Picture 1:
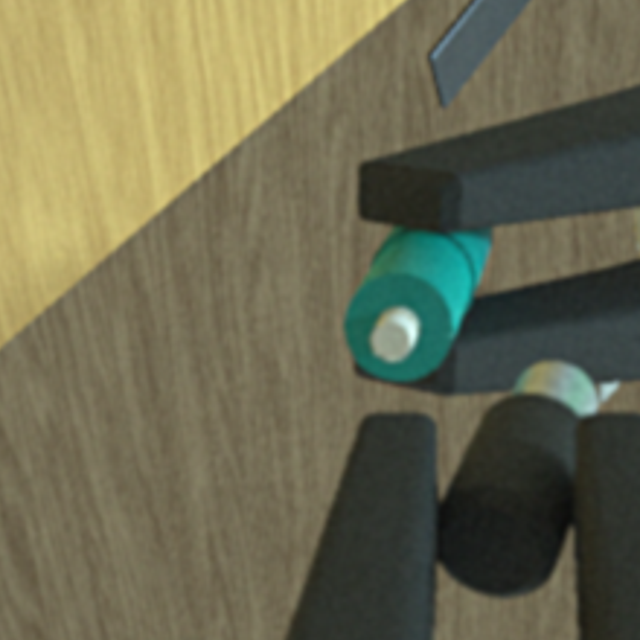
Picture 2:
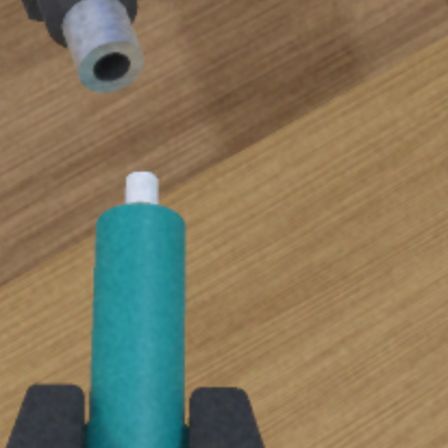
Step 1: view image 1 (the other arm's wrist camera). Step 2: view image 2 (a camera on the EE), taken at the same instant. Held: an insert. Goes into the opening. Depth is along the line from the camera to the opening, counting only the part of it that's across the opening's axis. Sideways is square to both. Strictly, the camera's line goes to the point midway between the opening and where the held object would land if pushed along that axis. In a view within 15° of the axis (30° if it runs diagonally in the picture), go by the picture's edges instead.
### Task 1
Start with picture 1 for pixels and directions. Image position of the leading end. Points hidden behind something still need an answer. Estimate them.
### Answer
[391, 340]
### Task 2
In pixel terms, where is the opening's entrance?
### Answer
[556, 398]
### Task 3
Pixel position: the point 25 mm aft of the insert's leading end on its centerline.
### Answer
[417, 289]
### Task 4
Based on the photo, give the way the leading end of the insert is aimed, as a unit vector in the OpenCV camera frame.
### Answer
[-0.05, 0.22, -0.97]
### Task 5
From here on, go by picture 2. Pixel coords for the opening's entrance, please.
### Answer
[111, 67]
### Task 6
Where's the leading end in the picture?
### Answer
[141, 179]
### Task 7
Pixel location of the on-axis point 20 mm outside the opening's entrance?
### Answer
[164, 208]
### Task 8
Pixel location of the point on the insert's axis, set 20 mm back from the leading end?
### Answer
[138, 341]
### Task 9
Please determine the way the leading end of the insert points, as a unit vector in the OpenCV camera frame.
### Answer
[0.02, -0.90, 0.44]
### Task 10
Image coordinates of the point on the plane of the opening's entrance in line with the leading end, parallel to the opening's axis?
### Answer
[135, 162]
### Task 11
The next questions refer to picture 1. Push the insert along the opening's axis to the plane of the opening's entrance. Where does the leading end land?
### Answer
[383, 354]
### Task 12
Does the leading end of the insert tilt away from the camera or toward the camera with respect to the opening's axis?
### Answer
toward
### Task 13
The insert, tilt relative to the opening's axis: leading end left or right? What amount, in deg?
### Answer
right, 2°
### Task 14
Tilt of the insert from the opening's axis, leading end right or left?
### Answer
right
